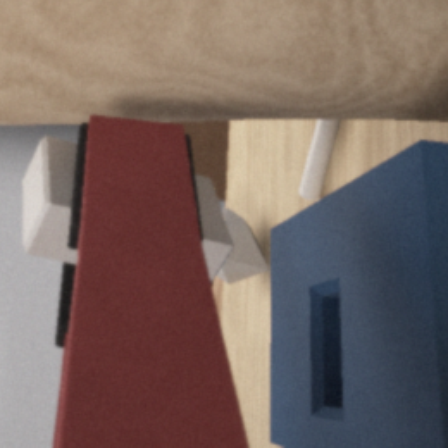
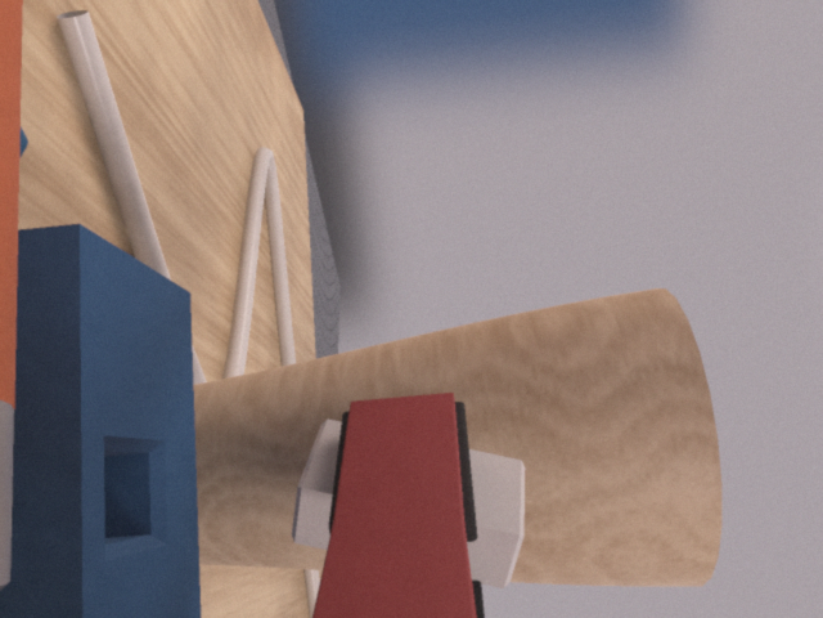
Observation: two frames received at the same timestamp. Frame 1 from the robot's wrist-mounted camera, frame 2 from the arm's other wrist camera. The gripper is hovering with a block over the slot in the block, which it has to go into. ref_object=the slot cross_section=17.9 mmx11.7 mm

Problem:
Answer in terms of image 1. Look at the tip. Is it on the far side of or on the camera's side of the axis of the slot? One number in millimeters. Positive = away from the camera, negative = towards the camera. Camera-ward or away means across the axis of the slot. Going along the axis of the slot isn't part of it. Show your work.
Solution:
Image 1: tip at (211, 233), slot at (325, 348)
Image 2: tip at (306, 477), slot at (138, 494)
Let g be the gap along the axis, d the offset away from image 1's camera, and s the offset downward in image 1
s ≈ -16.8 mm
In image 1 it looks 19.2 mm out along the axis: 0.94 g + 0.33 d + 0.02 s = 19.2
In image 2 it looks -0.4 mm across the axis (down is positive): -0.99 d - 0.11 s = -0.4
Solving: g = 20.0 mm, d = 2.3 mm
=> 2.3

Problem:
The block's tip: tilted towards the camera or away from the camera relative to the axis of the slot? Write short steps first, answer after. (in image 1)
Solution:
If it were straight, the block would be seen about 79° from end-on
It's seen about 63° from end-on
Its tail end leans 79 - 63 = 16° towards the camera, so its tip points away from the camera
=> away

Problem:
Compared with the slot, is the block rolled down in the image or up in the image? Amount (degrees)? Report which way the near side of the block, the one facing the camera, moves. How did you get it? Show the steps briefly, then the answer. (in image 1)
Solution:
Across its tip, its midline runs from (200, 252) to (223, 214)
Matched to the slot, that would run from (199, 236) to (224, 230)
So it's rolled about 39° up in the image
=> up, 39°

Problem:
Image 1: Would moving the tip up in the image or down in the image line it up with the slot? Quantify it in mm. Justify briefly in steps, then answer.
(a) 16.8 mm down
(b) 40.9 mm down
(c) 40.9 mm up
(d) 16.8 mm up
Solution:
Tip at (211, 233), slot at (325, 348)
Gap along the axis ≈ 19.9 mm
Pushed straight in, it lands at (322, 245)
Its miss has a component of 102.4 px up in the image
Scale that way ≈ 6.1 px/mm
Offset = 102.4 / 6.1 = 16.8 mm
=> a

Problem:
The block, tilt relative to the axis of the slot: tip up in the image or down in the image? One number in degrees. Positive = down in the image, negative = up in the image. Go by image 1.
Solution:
6
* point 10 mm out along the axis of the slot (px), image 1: (266, 342)
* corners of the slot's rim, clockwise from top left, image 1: (312, 295), (336, 289), (339, 408), (314, 405)
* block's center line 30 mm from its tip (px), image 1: (50, 195)
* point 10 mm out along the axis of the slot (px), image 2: (210, 488)
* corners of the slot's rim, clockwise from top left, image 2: (109, 449), (160, 451), (162, 533), (111, 545)
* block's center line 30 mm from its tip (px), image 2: (498, 518)
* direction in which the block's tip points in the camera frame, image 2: [-0.98, -0.20, 0.04]
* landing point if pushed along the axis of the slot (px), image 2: (180, 488)

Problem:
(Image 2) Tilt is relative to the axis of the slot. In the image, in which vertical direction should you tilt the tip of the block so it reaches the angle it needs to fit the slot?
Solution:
Down
